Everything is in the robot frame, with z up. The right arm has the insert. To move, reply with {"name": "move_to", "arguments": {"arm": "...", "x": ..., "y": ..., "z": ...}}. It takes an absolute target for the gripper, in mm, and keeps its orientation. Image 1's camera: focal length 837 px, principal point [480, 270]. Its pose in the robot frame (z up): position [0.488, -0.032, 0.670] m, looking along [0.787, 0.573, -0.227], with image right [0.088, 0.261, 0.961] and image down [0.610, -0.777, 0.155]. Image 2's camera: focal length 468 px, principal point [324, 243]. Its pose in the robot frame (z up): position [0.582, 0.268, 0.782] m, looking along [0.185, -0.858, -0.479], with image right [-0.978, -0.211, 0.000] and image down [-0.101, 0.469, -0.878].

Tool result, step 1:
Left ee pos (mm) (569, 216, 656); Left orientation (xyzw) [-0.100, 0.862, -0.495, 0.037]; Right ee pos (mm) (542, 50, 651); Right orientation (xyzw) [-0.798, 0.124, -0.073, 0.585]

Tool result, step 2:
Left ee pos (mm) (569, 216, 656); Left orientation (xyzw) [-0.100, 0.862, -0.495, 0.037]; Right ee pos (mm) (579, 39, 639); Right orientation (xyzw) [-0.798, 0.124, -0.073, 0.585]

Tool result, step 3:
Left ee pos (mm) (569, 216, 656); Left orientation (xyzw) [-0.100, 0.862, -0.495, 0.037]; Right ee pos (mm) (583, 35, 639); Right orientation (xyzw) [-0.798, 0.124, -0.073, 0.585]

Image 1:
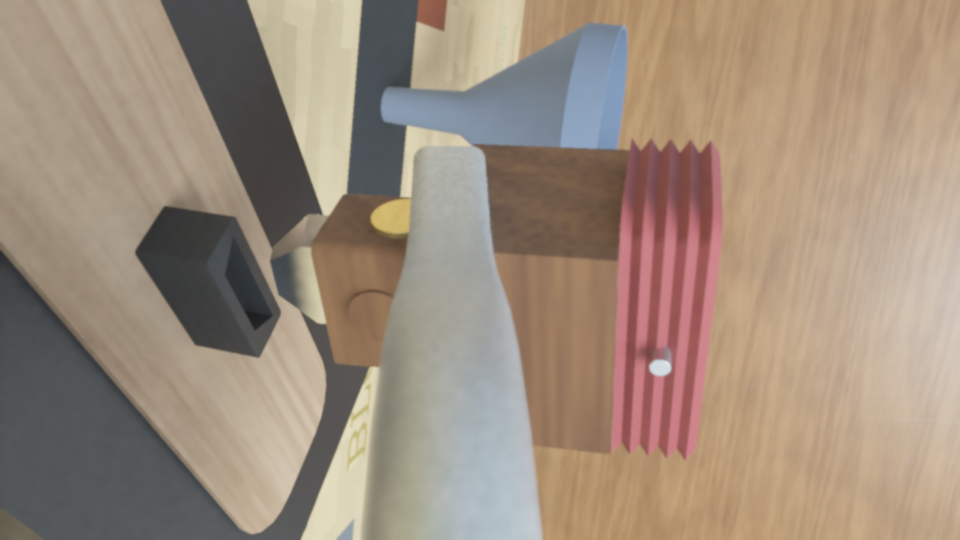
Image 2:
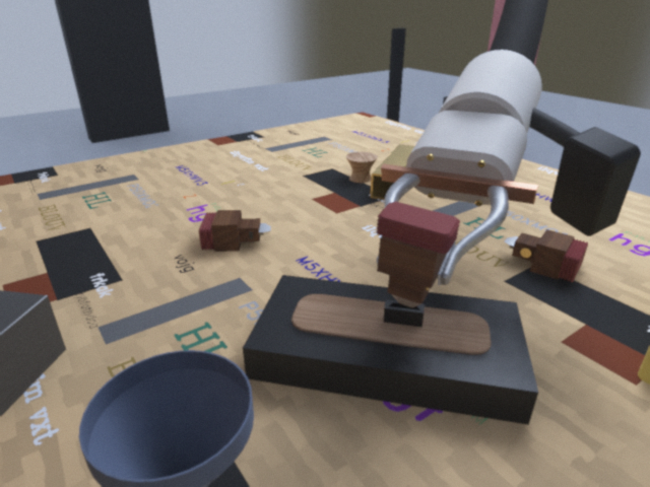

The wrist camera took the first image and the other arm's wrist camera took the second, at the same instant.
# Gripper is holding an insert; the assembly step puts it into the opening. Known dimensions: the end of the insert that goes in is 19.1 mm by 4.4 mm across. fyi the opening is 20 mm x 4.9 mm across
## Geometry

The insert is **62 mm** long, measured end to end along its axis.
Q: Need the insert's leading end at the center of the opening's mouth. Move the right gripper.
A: {"name": "move_to", "arguments": {"arm": "right", "x": 584, "y": 32, "z": 635}}
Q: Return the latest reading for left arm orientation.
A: [-0.100, 0.862, -0.495, 0.037]
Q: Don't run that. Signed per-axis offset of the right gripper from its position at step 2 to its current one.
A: (4, -4, 0)
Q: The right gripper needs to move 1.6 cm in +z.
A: {"name": "move_to", "arguments": {"arm": "right", "x": 583, "y": 35, "z": 655}}
